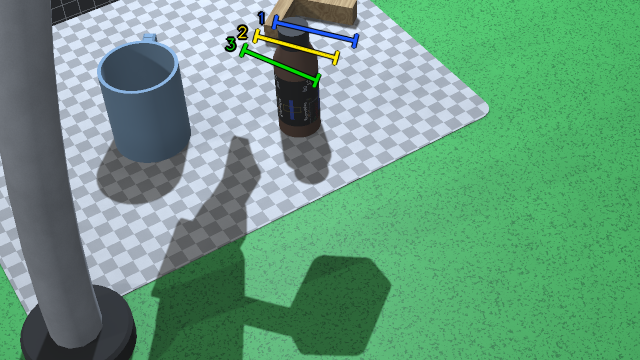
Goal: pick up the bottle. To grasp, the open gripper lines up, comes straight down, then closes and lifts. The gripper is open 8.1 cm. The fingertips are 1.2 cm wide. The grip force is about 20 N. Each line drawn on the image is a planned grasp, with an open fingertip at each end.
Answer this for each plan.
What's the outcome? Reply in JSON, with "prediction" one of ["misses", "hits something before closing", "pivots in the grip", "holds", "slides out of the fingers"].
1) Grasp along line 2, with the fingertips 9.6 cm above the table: {"prediction": "holds"}
